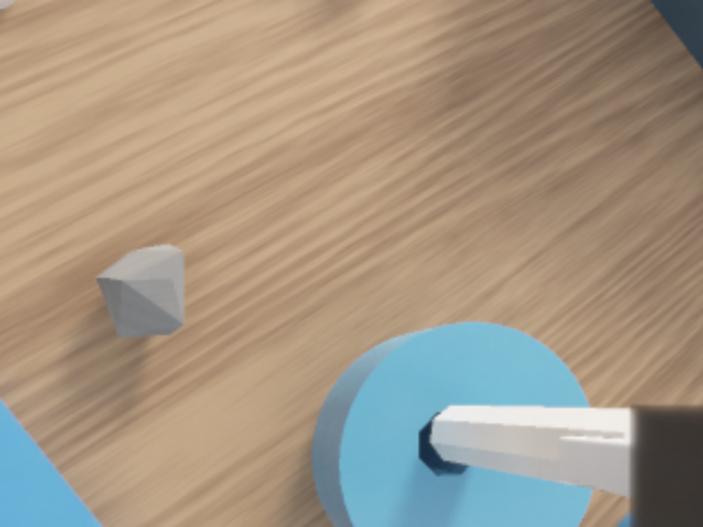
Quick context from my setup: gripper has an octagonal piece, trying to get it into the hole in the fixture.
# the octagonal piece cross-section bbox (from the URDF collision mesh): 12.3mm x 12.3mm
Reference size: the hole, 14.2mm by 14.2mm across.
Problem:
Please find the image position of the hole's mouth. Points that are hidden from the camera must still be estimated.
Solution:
(449, 444)
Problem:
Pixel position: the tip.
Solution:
(458, 434)
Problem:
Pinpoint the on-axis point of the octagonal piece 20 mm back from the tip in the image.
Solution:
(494, 437)
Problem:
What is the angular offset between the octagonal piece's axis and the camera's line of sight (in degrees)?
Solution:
21
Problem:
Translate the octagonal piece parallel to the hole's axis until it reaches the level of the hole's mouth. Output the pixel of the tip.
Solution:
(455, 433)
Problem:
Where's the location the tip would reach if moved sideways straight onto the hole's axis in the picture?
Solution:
(452, 444)
